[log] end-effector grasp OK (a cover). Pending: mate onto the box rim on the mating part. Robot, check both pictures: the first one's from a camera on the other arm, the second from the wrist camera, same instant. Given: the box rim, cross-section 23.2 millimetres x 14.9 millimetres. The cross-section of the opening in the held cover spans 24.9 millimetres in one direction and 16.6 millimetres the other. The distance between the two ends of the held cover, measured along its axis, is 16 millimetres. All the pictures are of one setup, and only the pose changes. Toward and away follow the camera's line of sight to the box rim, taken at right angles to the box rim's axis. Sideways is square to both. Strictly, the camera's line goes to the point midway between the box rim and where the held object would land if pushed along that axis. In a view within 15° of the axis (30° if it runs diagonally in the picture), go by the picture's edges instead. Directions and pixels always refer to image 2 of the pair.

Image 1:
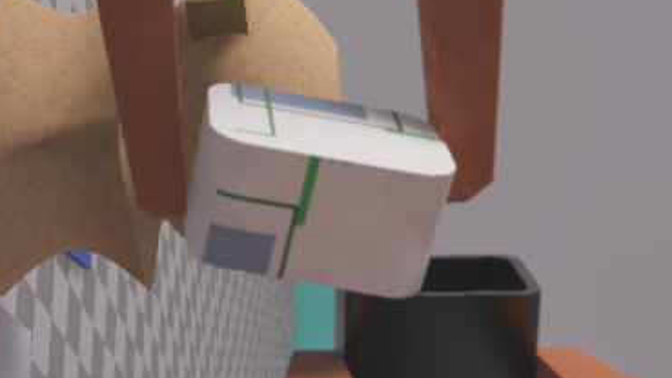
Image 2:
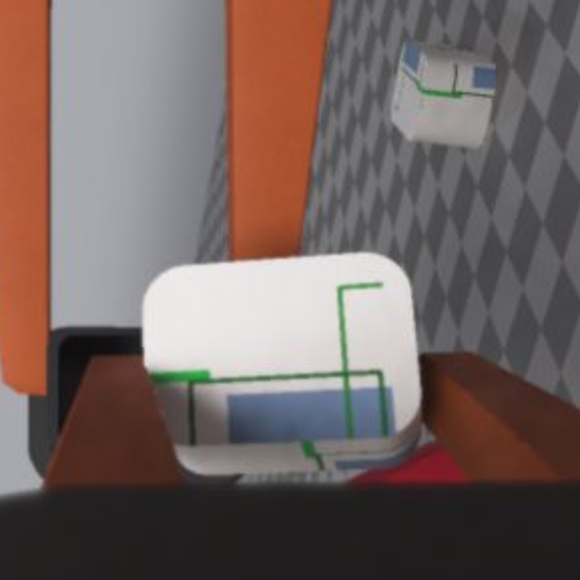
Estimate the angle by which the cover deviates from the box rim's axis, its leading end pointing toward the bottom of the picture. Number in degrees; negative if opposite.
8
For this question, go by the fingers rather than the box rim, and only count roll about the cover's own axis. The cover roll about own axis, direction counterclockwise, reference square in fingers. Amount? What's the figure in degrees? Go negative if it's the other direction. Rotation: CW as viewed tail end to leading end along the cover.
-1
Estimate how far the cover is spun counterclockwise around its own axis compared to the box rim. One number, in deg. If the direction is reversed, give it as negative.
1
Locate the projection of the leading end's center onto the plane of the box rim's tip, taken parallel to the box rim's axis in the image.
(285, 389)

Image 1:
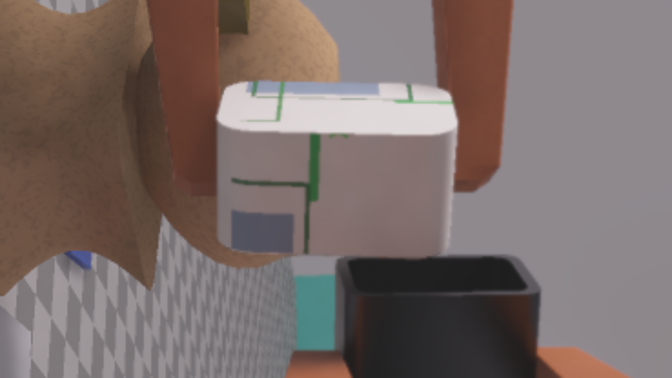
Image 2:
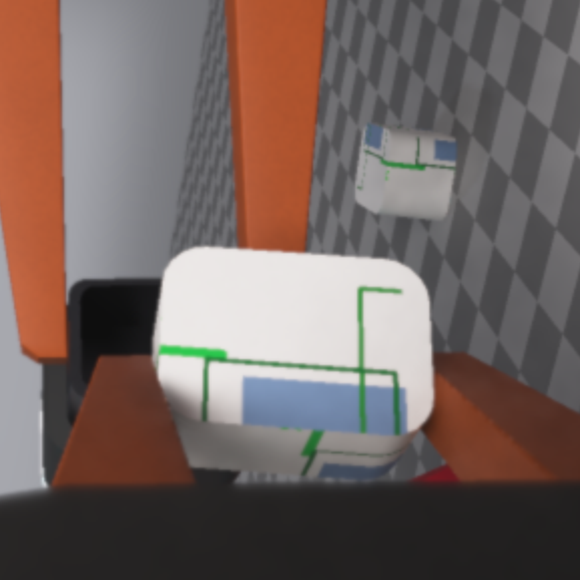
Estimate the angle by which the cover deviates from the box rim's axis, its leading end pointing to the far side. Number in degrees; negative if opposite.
-5
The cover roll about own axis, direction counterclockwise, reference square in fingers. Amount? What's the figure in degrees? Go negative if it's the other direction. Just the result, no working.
-5
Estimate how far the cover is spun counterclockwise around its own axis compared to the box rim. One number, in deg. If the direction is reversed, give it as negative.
-5
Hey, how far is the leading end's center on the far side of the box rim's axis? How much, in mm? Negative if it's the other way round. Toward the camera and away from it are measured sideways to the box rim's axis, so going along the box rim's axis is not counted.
-1.9
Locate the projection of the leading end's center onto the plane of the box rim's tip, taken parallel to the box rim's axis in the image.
(269, 399)
